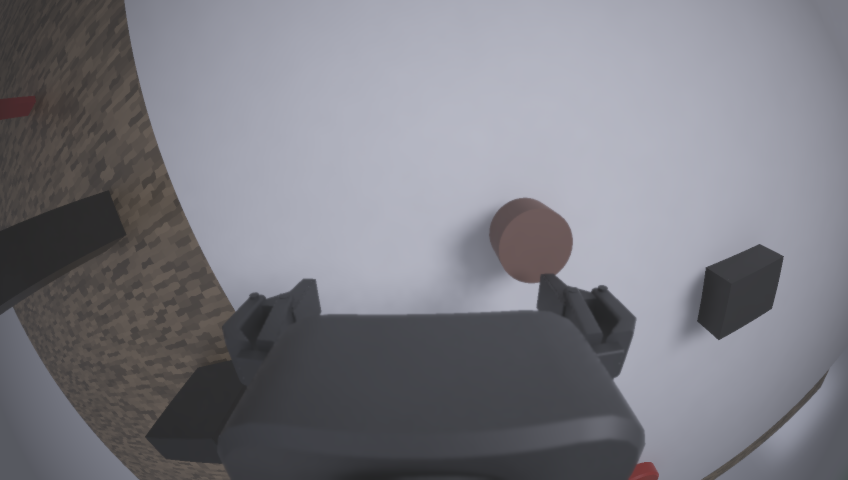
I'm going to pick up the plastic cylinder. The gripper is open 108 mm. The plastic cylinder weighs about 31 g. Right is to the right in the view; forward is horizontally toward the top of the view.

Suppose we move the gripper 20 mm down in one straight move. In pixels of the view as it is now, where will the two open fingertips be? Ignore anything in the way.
(329, 278) and (526, 273)

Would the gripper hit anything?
Yes

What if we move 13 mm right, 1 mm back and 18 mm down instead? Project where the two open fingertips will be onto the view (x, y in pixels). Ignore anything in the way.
(352, 282) and (550, 277)
